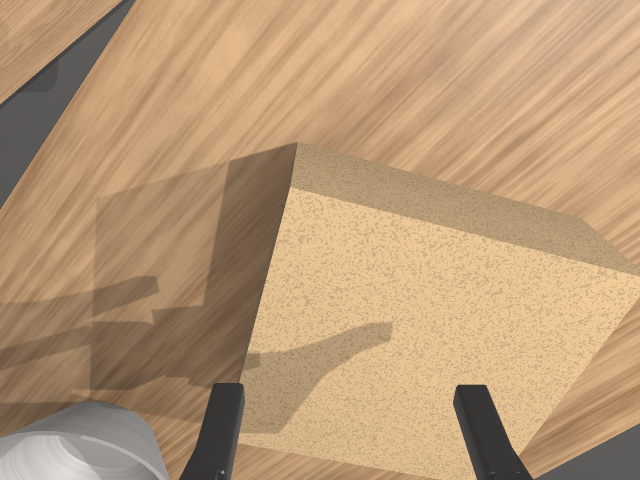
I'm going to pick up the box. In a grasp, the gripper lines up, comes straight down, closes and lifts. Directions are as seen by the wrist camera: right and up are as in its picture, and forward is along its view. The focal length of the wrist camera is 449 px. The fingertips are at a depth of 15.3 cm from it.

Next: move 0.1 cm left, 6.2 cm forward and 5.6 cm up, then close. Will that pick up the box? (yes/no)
no

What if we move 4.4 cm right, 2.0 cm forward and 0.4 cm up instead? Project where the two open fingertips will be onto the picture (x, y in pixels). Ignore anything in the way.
(367, 364) and (552, 365)

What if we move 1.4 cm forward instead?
(251, 379) and (442, 381)
